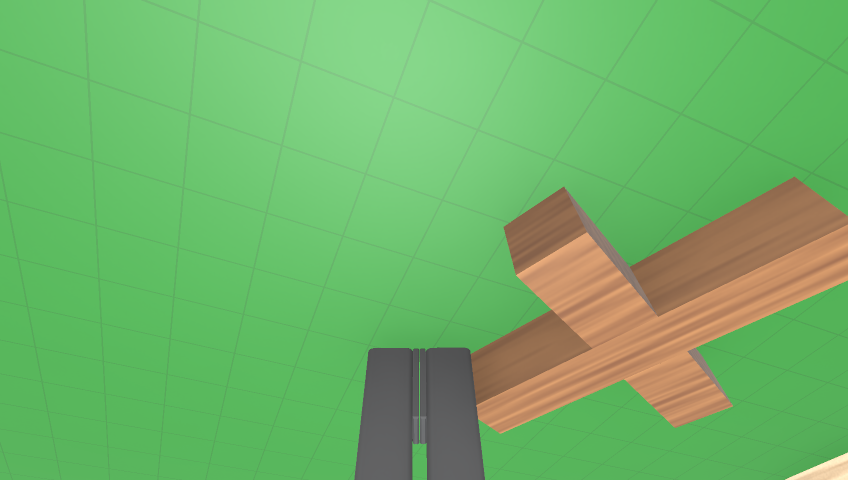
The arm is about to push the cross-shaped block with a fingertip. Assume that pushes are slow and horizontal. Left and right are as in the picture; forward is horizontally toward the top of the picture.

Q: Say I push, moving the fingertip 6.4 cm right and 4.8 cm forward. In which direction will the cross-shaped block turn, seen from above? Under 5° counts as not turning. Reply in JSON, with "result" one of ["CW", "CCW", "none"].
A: {"result": "CW"}
